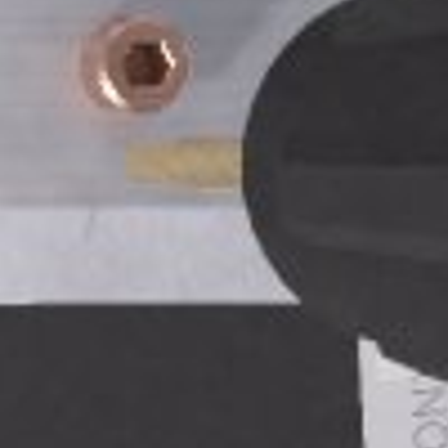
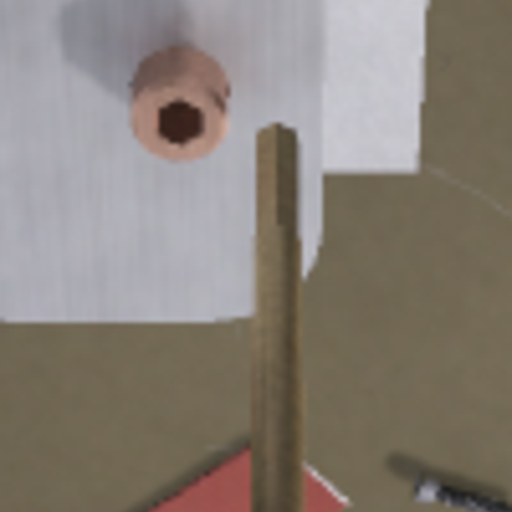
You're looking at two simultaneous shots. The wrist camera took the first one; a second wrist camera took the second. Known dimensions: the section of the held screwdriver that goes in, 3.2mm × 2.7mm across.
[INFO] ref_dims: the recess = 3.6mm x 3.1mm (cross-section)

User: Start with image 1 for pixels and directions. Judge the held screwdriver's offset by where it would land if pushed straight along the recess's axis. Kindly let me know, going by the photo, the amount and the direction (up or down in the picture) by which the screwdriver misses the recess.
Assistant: Down, 6.5 mm
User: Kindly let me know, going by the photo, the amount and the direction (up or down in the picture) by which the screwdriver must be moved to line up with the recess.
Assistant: Up, 6.5 mm
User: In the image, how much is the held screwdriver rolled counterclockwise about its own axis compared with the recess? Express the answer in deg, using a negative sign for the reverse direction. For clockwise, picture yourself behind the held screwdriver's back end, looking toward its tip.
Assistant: 0
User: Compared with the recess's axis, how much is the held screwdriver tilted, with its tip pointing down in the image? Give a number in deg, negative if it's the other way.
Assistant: +1
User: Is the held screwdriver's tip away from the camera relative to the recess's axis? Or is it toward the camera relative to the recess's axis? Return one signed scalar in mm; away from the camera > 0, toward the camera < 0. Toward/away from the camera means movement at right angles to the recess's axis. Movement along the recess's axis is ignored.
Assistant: -0.6
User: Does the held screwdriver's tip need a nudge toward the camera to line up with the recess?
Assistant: No
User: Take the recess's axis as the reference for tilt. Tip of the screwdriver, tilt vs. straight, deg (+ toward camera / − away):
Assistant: -6°
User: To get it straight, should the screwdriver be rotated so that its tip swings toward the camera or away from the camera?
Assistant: Toward the camera
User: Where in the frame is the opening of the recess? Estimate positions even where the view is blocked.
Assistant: (147, 65)
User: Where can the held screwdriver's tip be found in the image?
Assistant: (145, 162)
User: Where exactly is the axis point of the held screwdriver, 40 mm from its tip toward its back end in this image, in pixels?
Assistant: (384, 165)
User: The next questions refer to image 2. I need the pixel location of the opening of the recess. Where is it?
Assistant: (179, 123)
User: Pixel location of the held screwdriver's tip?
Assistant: (277, 139)
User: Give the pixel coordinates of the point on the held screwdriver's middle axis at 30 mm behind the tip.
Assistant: (277, 478)
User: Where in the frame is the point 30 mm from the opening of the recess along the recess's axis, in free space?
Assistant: (174, 424)
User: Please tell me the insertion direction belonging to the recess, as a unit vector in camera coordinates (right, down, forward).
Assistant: [-0.02, -0.78, 0.63]
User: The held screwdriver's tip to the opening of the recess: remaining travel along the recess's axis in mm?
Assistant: 1.2 mm
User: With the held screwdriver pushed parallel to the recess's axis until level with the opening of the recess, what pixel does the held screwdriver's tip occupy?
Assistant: (277, 128)
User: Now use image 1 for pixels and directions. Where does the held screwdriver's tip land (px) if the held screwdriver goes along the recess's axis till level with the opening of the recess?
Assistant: (138, 162)
